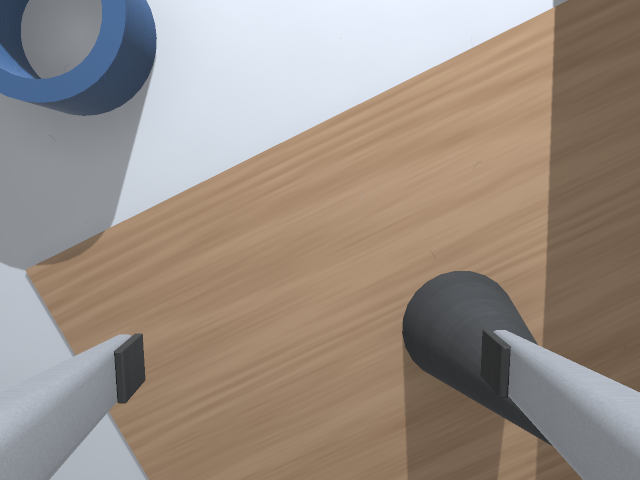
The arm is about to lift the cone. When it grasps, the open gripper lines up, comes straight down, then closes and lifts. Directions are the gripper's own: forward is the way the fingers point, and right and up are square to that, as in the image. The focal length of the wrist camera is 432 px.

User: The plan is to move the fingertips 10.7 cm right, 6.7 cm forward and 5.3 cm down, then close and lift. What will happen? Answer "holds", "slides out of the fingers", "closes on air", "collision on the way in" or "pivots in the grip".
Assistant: holds

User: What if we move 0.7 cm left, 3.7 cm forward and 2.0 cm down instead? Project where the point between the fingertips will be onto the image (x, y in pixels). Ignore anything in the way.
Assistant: (295, 366)

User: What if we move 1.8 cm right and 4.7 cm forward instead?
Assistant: (358, 308)

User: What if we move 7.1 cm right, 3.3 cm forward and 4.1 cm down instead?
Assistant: (495, 420)

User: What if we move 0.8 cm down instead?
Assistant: (314, 378)

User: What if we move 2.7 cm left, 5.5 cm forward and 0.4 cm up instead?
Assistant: (250, 295)

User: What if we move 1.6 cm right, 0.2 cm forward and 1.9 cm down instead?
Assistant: (366, 408)

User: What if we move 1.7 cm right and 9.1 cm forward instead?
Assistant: (347, 284)
